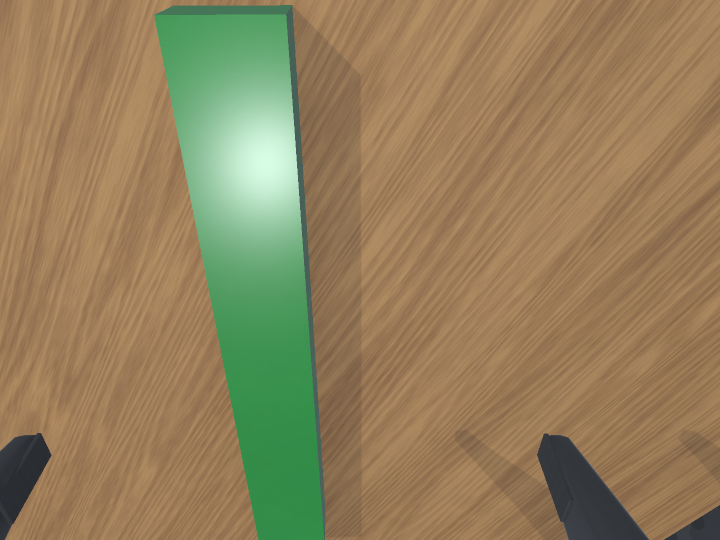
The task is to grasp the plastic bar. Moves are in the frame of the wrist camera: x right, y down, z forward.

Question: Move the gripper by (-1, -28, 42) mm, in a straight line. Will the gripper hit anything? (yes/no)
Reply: no
